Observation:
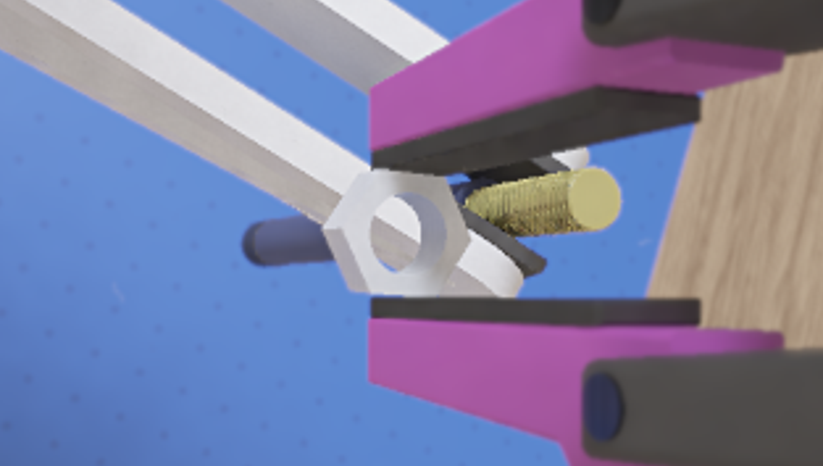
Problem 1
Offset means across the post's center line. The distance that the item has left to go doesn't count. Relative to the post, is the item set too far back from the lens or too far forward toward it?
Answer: Too far forward toward the lens, 29 mm.
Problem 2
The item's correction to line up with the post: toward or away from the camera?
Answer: Away
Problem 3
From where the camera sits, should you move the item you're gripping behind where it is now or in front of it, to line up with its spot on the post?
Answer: Behind
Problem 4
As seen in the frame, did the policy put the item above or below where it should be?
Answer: Below
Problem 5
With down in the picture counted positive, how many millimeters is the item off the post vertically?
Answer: 1 mm
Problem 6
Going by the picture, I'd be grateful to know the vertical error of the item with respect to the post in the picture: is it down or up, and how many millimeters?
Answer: Down, 1 mm
